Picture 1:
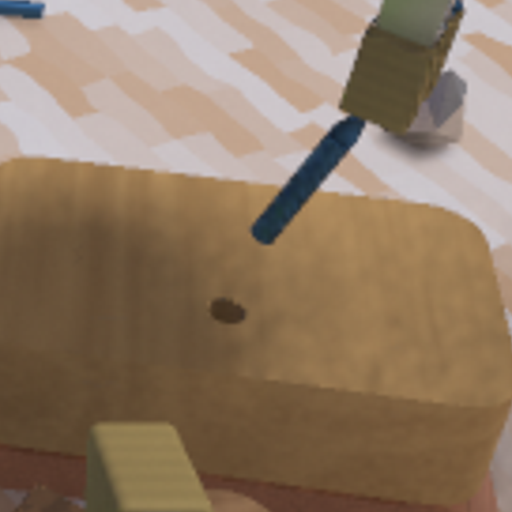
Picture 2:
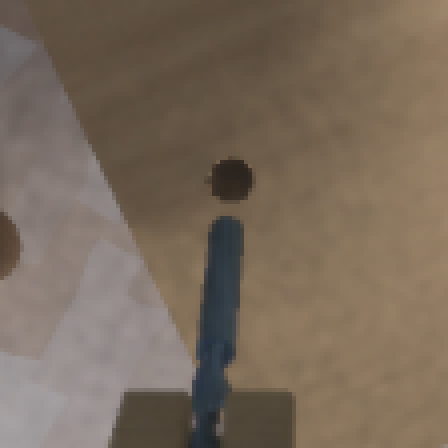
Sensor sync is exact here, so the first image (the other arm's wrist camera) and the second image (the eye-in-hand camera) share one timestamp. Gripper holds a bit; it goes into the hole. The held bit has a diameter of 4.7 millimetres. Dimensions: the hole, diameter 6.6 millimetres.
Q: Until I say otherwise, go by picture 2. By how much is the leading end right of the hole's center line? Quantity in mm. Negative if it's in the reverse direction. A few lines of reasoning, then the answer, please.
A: Leading end at (227, 229), hole at (230, 181)
Gap along the axis ≈ 18.8 mm
Pushed straight in, it lands at (235, 198)
Its miss has a component of 4.3 px right
Scale that way ≈ 6.82 px/mm
Offset = 4.3 / 6.82 = 0.6 mm
Answer: 0.6
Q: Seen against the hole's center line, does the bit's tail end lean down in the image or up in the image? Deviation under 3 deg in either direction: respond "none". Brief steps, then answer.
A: Leading end at (227, 229)
30 mm back along its center line: (213, 372)
If it were straight, that would be at (210, 292)
The difference has a component of 84.4 px down in the image
At about 8.37 px/mm, that's 84.4 / 8.37 = 10.1 mm
Its tail end leans asin(10.1 / 30) = 20° that way, so its leading end points up in the image
Answer: down
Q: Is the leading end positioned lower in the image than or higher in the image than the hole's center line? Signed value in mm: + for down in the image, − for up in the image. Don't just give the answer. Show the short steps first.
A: Leading end at (227, 229), hole at (230, 181)
Gap along the axis ≈ 18.8 mm
Pushed straight in, it lands at (235, 198)
Its miss has a component of 17.5 px down in the image
Scale that way ≈ 6.69 px/mm
Offset = 17.5 / 6.69 = 2.6 mm
Answer: 2.6
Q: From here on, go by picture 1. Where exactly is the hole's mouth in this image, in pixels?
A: (227, 311)
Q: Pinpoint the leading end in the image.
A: (261, 235)
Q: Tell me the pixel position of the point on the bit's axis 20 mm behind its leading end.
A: (319, 164)
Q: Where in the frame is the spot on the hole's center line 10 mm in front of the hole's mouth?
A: (237, 269)
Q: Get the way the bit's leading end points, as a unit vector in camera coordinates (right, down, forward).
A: [-0.32, 0.65, 0.69]
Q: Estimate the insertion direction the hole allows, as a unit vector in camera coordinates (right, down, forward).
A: [-0.04, 0.81, 0.58]
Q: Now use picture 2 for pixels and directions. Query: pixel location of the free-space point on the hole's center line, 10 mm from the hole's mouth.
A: (226, 195)
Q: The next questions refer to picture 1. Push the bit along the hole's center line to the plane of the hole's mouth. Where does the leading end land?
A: (242, 314)
